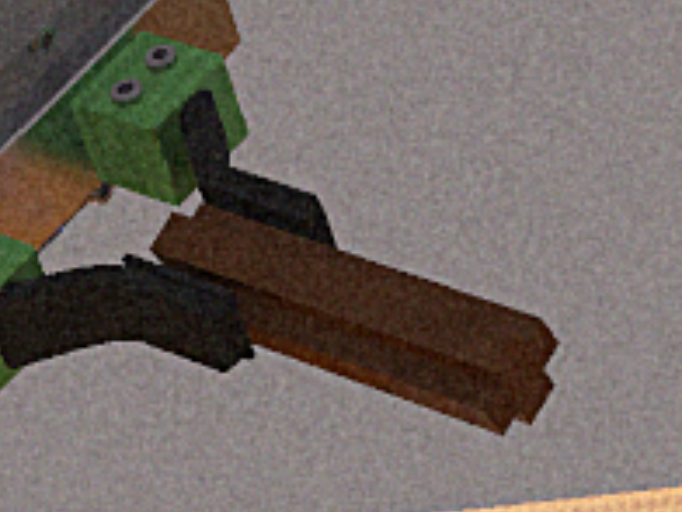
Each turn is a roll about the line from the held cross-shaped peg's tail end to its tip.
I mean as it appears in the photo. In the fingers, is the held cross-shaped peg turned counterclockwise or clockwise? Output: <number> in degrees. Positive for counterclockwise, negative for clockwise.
16
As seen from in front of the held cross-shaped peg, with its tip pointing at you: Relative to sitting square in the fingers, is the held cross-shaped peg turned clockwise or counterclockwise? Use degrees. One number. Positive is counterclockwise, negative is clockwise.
16
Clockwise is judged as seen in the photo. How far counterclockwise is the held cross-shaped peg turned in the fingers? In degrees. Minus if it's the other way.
16
